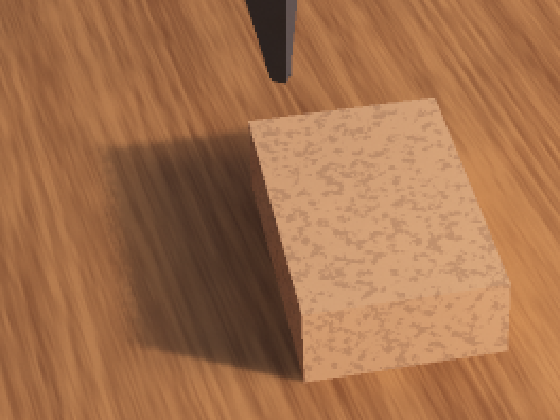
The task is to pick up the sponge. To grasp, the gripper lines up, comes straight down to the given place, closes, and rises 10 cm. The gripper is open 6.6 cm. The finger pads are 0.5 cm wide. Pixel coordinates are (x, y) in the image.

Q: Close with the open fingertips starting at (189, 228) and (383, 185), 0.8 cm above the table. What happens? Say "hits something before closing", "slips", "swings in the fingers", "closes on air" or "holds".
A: hits something before closing
